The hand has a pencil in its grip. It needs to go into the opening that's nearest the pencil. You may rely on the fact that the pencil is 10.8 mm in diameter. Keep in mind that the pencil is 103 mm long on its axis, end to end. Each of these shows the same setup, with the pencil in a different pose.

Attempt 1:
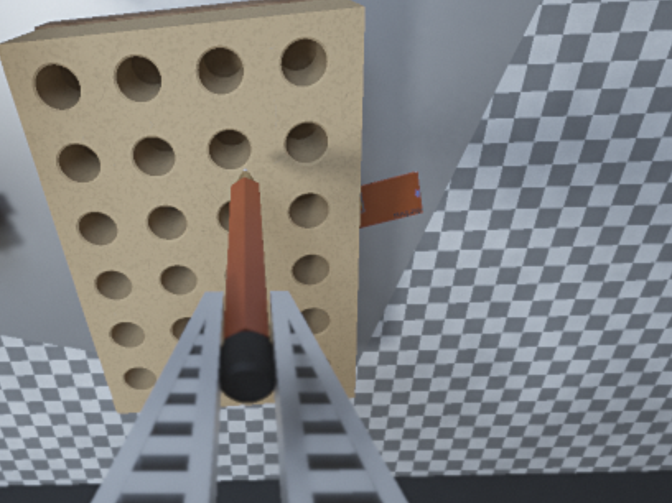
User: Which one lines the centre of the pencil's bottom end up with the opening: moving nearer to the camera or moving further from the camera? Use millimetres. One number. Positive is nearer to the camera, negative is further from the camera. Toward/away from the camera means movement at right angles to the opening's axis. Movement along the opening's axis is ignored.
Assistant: 0.8

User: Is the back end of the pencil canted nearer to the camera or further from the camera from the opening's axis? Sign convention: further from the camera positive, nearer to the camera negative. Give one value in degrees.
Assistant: 0.0

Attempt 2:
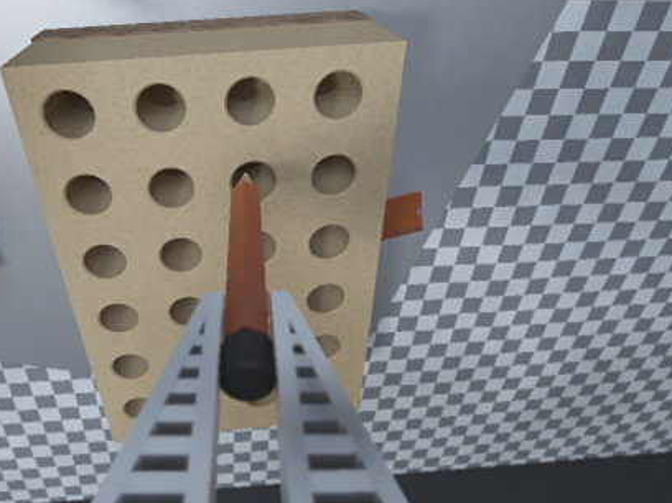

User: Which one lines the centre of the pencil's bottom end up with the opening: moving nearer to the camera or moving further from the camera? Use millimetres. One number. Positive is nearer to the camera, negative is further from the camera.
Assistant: -4.4

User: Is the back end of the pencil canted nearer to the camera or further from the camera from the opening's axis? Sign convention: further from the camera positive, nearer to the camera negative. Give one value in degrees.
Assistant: -4.8
